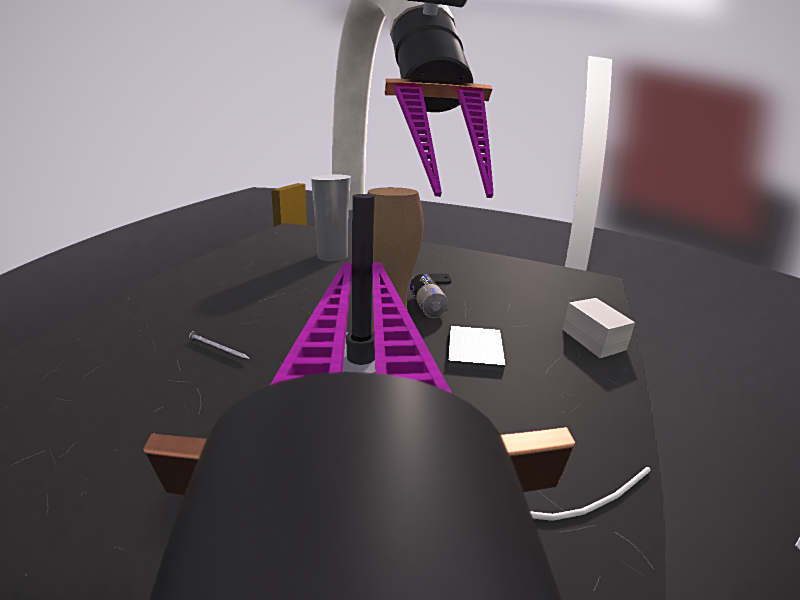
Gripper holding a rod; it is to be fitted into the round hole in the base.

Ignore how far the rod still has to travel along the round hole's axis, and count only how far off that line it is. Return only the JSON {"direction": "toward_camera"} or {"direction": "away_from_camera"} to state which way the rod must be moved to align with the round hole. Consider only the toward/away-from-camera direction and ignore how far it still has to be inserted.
{"direction": "away_from_camera"}

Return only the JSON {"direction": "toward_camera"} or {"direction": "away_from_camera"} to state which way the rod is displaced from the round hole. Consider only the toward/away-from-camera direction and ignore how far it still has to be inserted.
{"direction": "toward_camera"}
